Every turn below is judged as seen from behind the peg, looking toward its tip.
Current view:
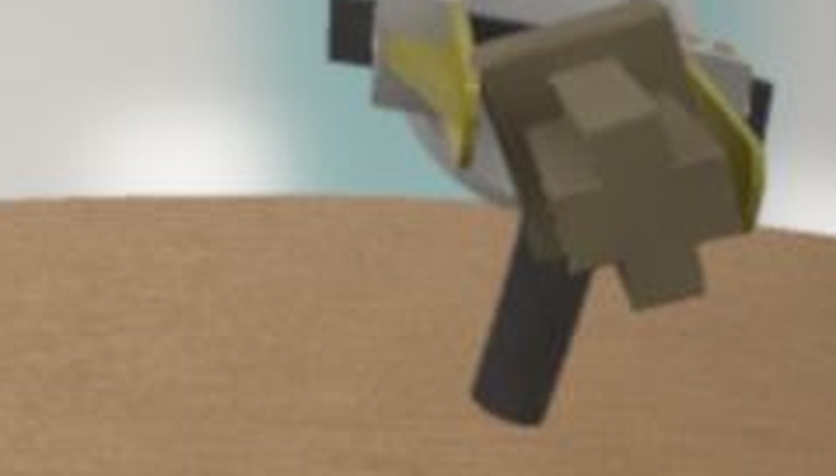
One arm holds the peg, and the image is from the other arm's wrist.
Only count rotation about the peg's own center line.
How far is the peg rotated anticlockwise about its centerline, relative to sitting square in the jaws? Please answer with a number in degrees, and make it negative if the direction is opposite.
-27
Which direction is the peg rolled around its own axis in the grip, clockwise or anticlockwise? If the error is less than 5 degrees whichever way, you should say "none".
Clockwise
